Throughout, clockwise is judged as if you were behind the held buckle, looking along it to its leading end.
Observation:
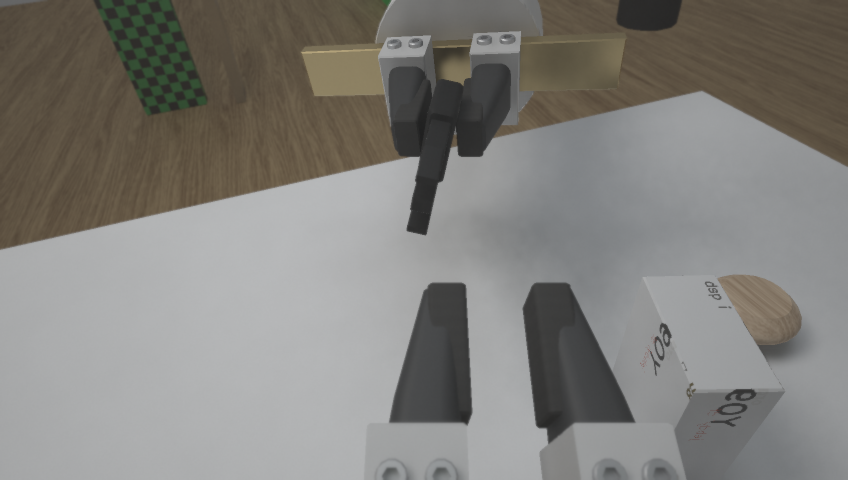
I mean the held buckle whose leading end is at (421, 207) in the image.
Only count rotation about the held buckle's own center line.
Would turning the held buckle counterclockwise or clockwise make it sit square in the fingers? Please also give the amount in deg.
clockwise, 15.1 deg
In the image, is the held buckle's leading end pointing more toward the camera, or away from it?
toward
